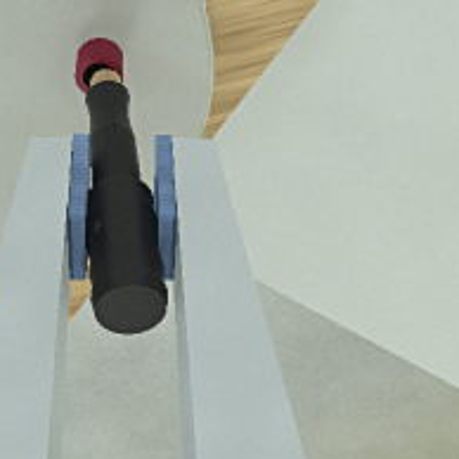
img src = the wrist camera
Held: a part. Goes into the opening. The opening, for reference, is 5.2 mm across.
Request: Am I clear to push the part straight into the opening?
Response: Not yet. Tilt the part's tail end 5° left and 3° toward the camera, pivoting on its leading end. Move the part 1 mm left. Then guide it straight in.
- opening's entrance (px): [99, 77]
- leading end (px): [105, 80]
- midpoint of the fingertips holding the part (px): [122, 164]
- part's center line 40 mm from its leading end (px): [125, 260]
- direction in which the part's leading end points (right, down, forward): [-0.10, -0.65, 0.76]
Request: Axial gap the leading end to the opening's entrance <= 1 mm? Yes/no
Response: yes
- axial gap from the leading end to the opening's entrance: 0 mm
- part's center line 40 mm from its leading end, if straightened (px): [100, 246]
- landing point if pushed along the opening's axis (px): [105, 79]
